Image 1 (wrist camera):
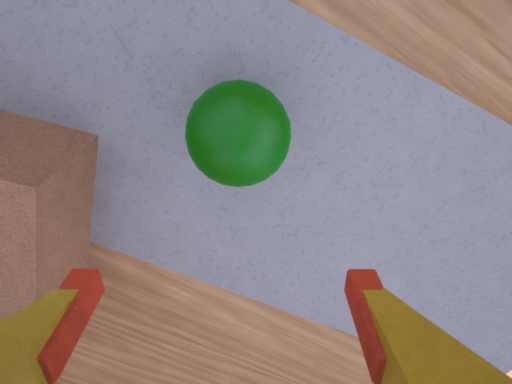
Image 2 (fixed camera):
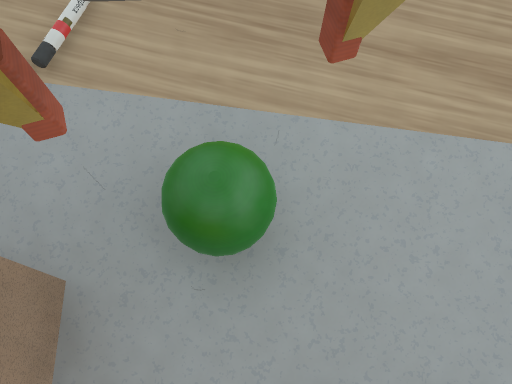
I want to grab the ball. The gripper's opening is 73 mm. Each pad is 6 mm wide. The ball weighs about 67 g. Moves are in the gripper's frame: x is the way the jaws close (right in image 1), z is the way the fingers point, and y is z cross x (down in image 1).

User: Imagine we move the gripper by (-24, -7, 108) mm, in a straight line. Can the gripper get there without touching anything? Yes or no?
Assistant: No

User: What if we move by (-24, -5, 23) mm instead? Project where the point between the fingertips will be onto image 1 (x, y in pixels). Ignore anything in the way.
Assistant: (160, 222)

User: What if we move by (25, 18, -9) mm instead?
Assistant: (307, 346)

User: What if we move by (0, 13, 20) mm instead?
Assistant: (229, 269)

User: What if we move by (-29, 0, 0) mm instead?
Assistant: (129, 279)
